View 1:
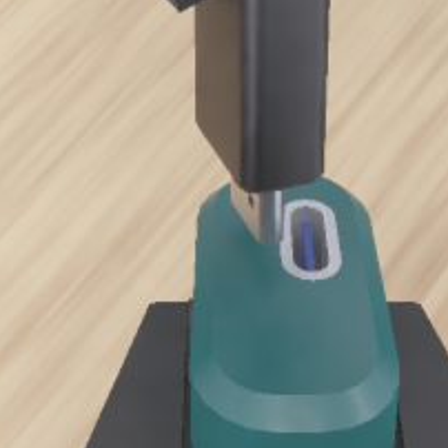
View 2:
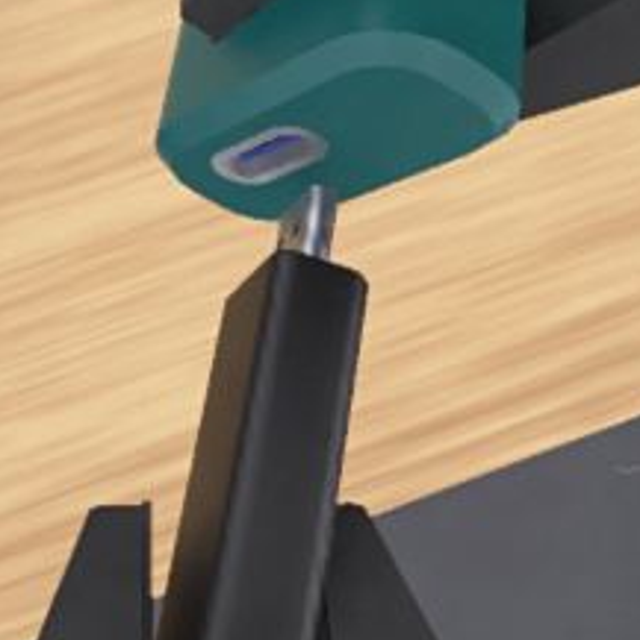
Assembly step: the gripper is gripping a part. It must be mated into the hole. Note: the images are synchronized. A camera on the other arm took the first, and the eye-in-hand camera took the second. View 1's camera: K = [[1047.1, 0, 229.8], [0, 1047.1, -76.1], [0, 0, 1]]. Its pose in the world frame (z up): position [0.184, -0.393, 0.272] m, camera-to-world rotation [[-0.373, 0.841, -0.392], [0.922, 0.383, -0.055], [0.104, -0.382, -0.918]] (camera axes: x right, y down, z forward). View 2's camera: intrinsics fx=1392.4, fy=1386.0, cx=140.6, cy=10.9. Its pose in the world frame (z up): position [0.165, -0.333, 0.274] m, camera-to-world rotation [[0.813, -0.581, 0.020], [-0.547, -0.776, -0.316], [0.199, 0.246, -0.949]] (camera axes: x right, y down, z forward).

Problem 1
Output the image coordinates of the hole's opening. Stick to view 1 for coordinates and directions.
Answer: (308, 238)

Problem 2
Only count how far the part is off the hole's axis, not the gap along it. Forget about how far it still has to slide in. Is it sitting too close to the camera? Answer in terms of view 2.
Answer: No

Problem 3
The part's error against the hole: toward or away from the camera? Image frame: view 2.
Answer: Away

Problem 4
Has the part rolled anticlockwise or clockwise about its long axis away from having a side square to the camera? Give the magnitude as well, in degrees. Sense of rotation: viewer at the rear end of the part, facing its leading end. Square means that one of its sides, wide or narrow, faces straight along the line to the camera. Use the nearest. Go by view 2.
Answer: Clockwise, 17°

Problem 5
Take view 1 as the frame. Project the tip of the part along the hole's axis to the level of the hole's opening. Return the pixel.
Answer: (256, 238)

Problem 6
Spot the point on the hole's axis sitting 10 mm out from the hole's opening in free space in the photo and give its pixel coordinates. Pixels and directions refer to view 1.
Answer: (312, 142)

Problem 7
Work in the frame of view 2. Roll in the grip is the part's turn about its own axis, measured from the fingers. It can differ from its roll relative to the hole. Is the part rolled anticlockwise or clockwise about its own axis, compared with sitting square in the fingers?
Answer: Clockwise

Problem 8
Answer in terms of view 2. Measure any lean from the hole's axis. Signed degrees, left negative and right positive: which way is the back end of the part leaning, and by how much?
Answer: -2°

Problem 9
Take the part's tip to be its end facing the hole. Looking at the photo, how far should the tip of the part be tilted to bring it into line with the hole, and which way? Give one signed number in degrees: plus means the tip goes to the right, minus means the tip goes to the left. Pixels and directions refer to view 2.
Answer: -2°

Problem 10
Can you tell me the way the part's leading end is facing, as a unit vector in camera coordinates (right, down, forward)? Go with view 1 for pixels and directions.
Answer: [0.00, 0.95, 0.33]

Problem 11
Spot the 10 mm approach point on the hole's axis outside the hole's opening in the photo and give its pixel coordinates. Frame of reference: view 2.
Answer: (248, 273)

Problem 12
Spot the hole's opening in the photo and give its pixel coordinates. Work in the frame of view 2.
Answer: (268, 155)

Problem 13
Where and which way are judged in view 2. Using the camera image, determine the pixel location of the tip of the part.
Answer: (310, 204)

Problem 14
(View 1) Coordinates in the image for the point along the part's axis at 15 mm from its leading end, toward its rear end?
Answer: (258, 66)

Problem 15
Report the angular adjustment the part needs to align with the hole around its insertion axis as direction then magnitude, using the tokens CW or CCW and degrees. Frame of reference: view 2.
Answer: CW 21

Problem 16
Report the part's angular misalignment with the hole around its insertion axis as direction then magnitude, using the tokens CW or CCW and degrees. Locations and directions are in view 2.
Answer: CCW 21

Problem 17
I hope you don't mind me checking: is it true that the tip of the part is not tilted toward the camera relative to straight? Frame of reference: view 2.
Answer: No

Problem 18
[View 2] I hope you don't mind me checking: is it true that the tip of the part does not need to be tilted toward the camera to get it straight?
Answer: Yes

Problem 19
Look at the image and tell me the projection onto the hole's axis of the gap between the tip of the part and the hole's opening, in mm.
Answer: 2.0 mm

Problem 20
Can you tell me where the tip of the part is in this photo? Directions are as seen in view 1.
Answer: (256, 219)

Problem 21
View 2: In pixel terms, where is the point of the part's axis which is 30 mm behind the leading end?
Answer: (238, 607)

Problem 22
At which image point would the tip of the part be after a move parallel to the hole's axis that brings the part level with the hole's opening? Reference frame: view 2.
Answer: (313, 181)
